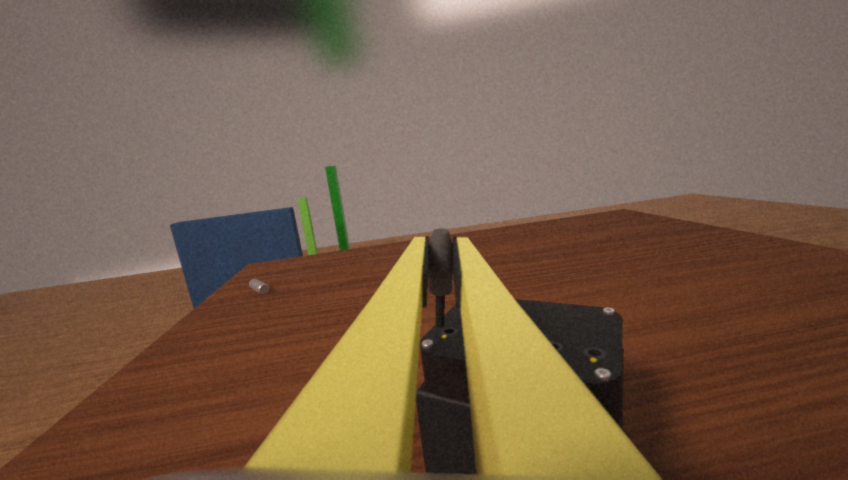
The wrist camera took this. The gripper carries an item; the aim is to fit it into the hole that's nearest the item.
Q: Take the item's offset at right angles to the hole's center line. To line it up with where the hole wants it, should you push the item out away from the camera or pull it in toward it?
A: Push out
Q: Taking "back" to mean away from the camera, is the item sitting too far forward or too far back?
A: too far forward
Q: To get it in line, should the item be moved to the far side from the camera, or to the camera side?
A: To the far side from the camera, 1.5 mm.
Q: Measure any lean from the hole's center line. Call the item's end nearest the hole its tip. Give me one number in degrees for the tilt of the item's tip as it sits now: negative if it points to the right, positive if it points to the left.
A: +7°
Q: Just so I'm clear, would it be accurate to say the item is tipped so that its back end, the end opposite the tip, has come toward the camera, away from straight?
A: Yes
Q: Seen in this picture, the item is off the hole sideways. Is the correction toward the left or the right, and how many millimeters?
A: Toward the right, 3.9 mm
